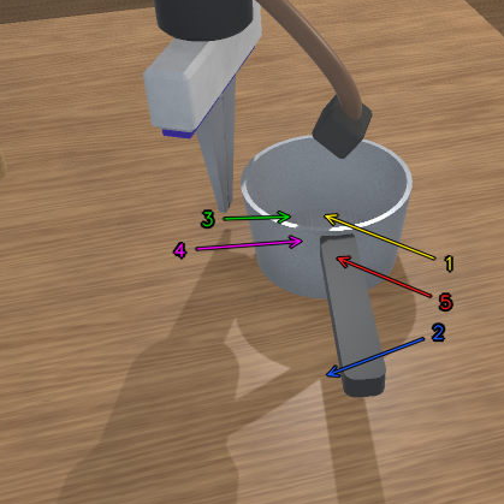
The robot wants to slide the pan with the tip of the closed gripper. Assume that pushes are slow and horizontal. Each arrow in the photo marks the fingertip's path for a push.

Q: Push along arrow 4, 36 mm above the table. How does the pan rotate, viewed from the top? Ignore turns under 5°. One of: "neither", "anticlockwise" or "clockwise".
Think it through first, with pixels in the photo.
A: The push goes from (197, 248) to (300, 241).
In the photo, it goes mostly right.
The center of mass is at (327, 230). Projected to the push's height, it's at (327, 218).
The push's line passes below the center of mass.
Pushing right, below the center of mass, turns it counterclockwise.
Answer: anticlockwise
